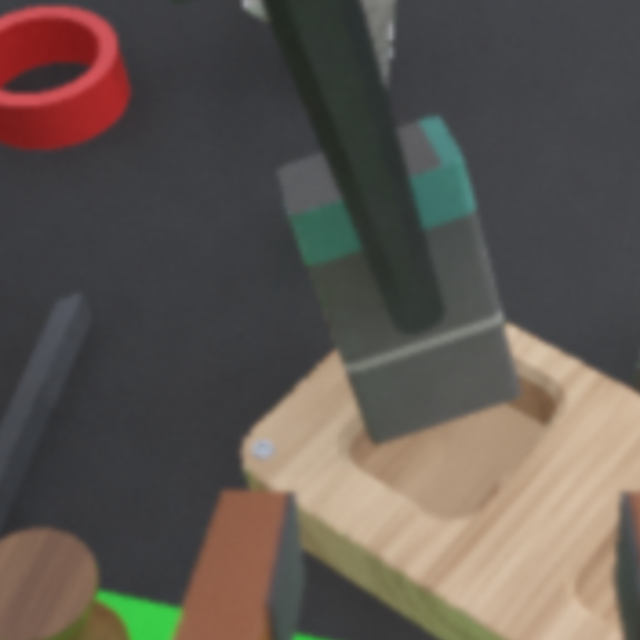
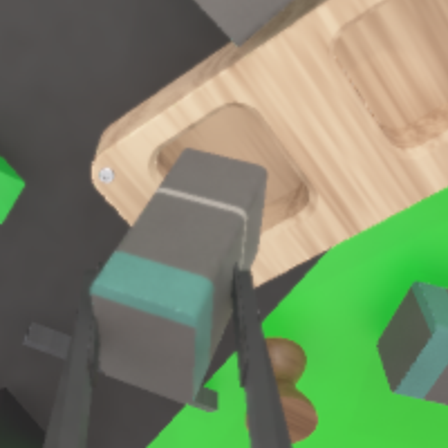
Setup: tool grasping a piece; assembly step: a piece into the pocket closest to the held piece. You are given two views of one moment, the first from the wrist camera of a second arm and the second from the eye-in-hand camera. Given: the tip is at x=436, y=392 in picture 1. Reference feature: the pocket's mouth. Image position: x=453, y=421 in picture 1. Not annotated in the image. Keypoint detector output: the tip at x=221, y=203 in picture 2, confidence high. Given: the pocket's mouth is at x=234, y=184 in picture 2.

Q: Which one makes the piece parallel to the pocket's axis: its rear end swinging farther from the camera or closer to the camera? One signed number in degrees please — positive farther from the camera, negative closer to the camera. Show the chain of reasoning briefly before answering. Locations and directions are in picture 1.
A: If it were straight, the piece would be seen about 39° from end-on
It's seen about 57° from end-on
Its rear end leans 57 - 39 = 18° farther from the camera, so its tip points closer to the camera
Answer: -18

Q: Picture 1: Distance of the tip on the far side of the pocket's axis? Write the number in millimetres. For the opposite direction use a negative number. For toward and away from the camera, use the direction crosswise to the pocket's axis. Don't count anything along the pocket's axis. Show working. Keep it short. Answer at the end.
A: Picture 1: tip at x=436, y=392, pocket at x=453, y=421
Picture 2: tip at x=221, y=203, pocket at x=234, y=184
Let g be the gap along the axis, d the offset away from picture 1's camera, and s the offset to the right in picture 1
s ≈ -3.0 mm
In picture 1 it looks 5.7 mm out along the axis: 0.6 g + 0.8 d + 0.01 s = 5.7
In picture 2 it looks 4.6 mm out along the axis: 0.52 g - 0.31 d - 0.8 s = 4.6
Solving: g = 5.9 mm, d = 2.8 mm
Answer: 2.8

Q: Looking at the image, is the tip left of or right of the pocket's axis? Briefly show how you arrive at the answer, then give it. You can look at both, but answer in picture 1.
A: Tip at x=436, y=392, pocket at x=453, y=421
Gap along the axis ≈ 5.9 mm
Pushed straight in, it lands at x=437, y=411
Its miss has a component of 15.0 px left
Scale that way ≈ 5.06 px/mm
Offset = 15.0 / 5.06 = 3.0 mm
Answer: left

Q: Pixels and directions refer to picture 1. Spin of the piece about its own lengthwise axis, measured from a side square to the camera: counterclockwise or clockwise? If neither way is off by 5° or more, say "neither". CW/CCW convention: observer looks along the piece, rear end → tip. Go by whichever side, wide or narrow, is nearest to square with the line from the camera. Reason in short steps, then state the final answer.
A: Across its tip, its midline runs from x=362, y=417 to x=510, y=368
Square to the camera, that would run from x=362, y=415 to x=511, y=369
So it's rolled about 2° counterclockwise
Answer: neither

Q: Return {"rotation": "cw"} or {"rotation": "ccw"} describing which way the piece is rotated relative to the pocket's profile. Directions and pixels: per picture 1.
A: {"rotation": "cw"}

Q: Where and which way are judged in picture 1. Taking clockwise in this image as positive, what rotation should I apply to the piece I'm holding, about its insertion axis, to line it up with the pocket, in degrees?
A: -39°

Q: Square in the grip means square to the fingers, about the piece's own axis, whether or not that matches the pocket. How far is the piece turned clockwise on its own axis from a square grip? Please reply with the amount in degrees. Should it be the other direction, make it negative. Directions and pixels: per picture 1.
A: 0

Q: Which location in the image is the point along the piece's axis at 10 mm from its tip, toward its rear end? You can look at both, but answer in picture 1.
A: x=423, y=350

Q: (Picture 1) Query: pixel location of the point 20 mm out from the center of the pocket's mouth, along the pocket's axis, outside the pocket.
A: x=451, y=355

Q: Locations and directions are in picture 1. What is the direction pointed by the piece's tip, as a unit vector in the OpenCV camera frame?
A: [0.24, 0.76, 0.61]

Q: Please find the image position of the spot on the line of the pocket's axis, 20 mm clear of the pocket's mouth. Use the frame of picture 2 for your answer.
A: x=237, y=227

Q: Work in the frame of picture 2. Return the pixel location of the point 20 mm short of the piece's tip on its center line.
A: x=193, y=254

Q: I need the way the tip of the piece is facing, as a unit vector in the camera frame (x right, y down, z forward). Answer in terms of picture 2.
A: [0.39, -0.58, 0.72]

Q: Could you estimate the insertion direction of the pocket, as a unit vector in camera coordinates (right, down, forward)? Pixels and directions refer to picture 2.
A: [0.05, -0.51, 0.86]

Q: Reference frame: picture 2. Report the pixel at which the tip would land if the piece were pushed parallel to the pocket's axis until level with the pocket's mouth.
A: x=220, y=191

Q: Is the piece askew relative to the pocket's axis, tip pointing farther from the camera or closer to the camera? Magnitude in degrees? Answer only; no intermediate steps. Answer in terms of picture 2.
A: 6° closer
